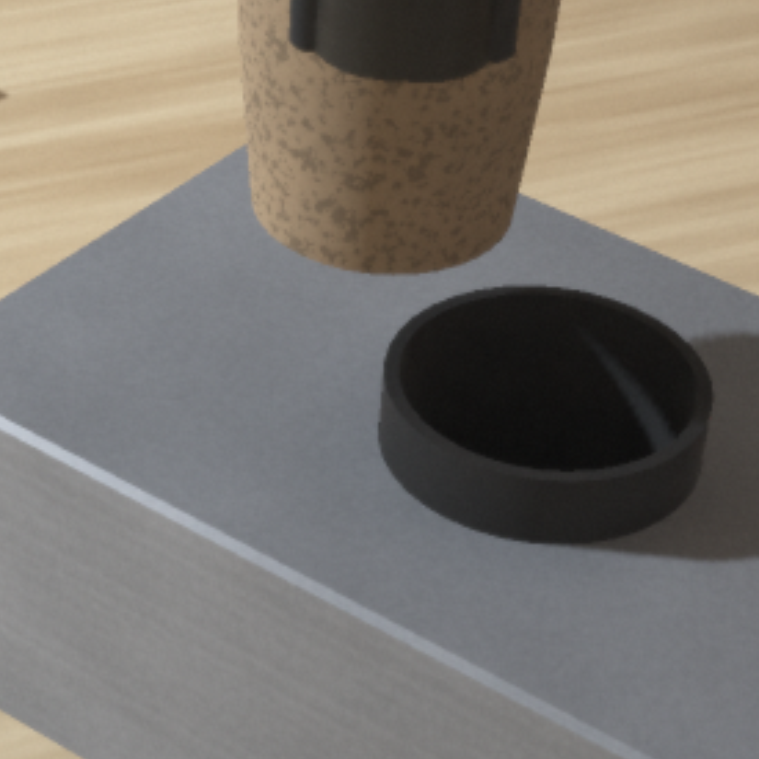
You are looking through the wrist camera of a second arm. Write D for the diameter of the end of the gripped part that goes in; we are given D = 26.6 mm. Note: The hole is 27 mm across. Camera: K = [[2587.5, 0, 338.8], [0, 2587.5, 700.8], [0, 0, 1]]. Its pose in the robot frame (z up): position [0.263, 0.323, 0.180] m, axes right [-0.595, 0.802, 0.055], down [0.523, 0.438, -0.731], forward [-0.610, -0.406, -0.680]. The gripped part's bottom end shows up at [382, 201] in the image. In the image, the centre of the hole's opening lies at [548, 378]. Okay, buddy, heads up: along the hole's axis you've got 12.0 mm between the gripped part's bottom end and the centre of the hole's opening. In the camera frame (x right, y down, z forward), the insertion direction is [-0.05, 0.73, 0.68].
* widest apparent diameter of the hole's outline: 299 px
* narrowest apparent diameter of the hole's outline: 174 px
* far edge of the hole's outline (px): [553, 295]
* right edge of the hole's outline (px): [698, 393]
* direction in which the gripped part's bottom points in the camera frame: [-0.05, 0.73, 0.68]
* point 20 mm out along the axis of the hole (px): [574, 186]
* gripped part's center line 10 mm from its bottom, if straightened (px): [390, 101]
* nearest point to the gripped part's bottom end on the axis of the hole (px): [563, 265]
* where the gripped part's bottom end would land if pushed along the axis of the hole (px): [373, 314]
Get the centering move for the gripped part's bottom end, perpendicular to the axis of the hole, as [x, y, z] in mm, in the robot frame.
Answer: [-2.2, 17.9, 0.0]
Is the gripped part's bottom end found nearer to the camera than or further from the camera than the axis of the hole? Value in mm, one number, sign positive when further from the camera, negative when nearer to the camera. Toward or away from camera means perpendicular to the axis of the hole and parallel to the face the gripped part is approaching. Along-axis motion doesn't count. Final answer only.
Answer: 7
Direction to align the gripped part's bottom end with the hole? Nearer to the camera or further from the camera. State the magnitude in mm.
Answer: nearer, 7 mm
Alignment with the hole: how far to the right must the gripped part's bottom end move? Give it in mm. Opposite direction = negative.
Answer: 16
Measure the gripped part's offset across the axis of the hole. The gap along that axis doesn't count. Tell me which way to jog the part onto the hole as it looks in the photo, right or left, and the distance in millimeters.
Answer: Right, 16 millimeters
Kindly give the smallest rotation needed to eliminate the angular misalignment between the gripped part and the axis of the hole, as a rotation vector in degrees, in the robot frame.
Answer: [0, 0, 0]
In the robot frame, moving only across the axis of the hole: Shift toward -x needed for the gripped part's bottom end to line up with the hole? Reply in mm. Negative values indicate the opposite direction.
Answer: 2
